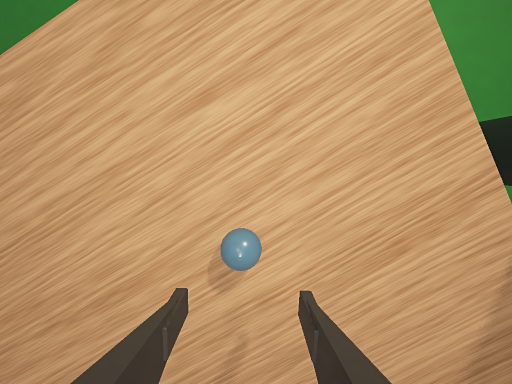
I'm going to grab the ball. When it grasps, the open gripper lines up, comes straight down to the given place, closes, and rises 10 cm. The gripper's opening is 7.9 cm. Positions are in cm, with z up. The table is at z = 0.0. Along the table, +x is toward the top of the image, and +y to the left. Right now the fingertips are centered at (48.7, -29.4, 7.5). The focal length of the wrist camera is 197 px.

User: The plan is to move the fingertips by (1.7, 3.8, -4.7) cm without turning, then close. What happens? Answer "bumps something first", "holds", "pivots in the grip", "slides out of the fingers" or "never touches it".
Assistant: bumps something first

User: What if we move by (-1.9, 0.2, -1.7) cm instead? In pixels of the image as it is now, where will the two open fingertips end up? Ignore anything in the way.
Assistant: (194, 307) and (290, 309)

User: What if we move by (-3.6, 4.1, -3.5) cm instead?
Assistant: (157, 311) and (244, 313)
